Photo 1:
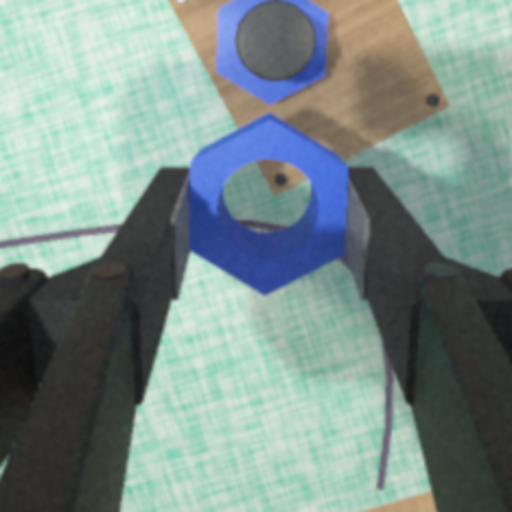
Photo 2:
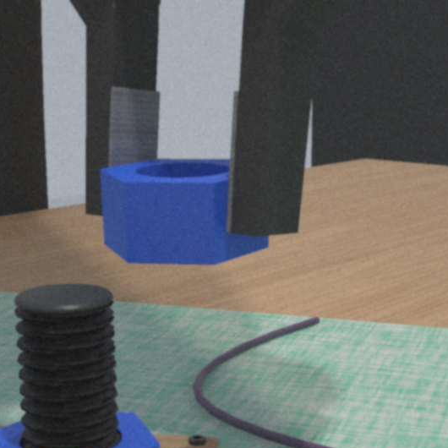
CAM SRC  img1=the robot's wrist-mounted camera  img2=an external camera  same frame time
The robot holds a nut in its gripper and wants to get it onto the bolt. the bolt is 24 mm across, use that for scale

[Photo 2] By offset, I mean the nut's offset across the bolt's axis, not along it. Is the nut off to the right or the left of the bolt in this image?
The right

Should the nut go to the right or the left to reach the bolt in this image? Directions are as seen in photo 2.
The left

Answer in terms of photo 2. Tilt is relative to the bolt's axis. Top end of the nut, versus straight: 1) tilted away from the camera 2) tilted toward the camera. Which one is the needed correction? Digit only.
1

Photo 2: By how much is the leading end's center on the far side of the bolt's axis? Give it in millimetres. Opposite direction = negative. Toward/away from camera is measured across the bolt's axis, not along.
29.3

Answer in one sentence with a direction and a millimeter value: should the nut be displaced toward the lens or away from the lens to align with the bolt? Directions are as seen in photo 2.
It should be displaced 29.3 mm toward the lens.

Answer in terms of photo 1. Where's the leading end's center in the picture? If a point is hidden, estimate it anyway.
(266, 189)

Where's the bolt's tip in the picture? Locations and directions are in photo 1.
(275, 40)

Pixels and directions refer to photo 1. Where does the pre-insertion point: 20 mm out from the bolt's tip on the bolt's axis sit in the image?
(278, 39)

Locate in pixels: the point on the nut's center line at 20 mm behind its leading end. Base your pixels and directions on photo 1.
(267, 208)

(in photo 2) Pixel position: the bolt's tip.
(63, 294)

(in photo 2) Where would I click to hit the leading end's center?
(185, 246)

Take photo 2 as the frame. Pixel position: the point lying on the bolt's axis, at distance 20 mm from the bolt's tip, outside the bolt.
(59, 210)

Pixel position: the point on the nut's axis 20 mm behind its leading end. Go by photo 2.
(183, 171)

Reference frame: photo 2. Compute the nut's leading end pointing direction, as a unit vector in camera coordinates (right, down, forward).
[0.02, 0.96, 0.29]

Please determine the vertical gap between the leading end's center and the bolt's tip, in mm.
4.6 mm

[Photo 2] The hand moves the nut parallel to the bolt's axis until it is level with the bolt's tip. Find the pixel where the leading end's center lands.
(185, 263)

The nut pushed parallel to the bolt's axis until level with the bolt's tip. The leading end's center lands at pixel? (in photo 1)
(266, 185)

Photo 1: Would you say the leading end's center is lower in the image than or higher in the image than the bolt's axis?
Lower
